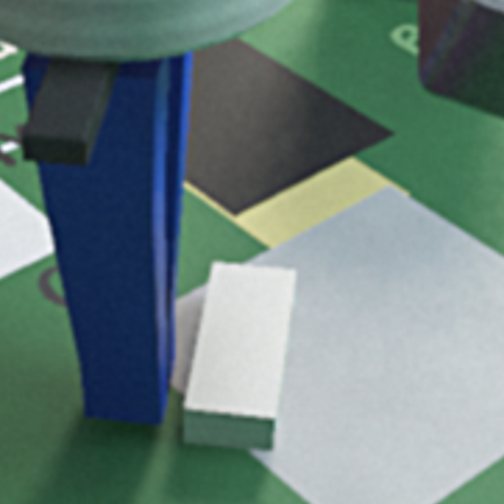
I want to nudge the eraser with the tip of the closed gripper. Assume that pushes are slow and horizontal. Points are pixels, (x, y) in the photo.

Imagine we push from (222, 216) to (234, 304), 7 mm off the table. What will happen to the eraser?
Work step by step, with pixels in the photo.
In the photo, it goes mostly down.
The center of mass is at (242, 352).
The push's line passes through the center of mass.
Pushing down, through the center of mass, slides it with almost no turn.
Answer: It slides along with almost no turn.
